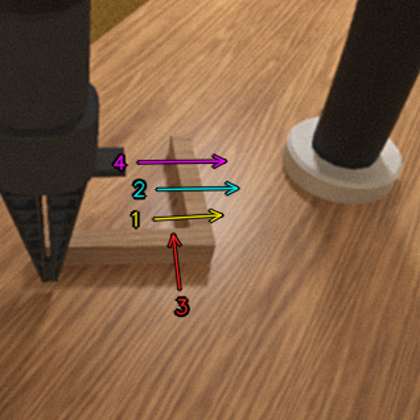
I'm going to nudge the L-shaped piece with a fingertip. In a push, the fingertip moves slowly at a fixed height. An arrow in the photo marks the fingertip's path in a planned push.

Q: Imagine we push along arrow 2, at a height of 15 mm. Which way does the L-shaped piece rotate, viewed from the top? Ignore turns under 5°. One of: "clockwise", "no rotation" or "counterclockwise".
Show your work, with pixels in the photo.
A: The push goes from (157, 189) to (237, 188).
In the photo, it goes mostly right.
The center of mass is at (155, 217). Projected to the push's height, it's at (156, 213).
The push's line passes above the center of mass.
Pushing right, above the center of mass, turns it clockwise.
Answer: clockwise
